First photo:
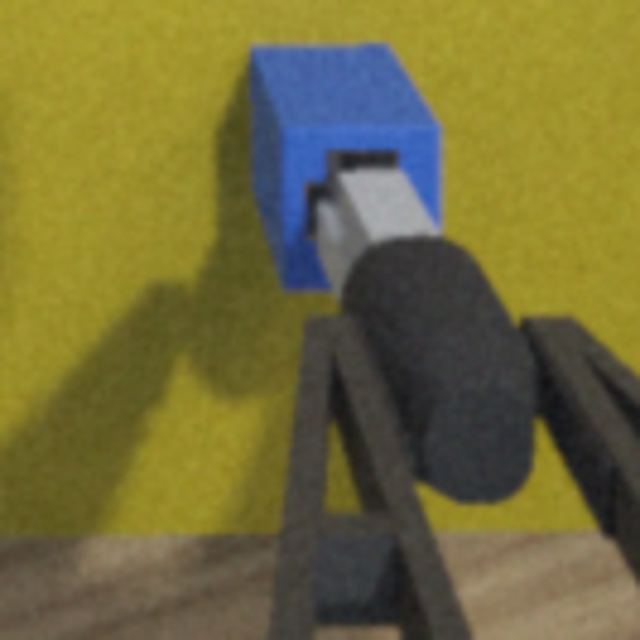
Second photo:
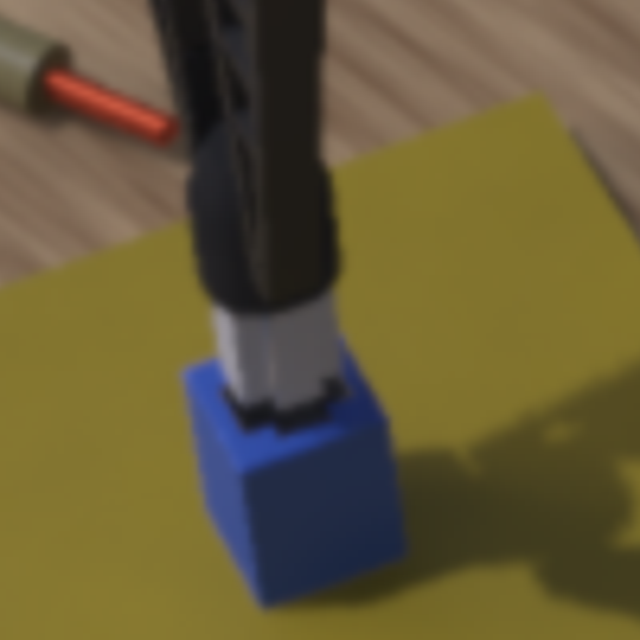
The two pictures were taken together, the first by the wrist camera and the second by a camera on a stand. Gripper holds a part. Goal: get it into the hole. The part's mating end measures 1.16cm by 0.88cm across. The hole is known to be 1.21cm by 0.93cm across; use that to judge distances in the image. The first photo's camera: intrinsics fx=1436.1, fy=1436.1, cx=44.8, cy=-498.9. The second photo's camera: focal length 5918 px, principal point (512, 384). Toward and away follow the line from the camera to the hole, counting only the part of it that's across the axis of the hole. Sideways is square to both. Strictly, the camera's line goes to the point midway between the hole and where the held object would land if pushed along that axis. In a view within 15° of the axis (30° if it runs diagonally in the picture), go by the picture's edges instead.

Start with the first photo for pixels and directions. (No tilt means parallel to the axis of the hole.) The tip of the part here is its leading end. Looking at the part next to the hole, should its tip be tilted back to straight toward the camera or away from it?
Its tip should be tilted back away from the camera.
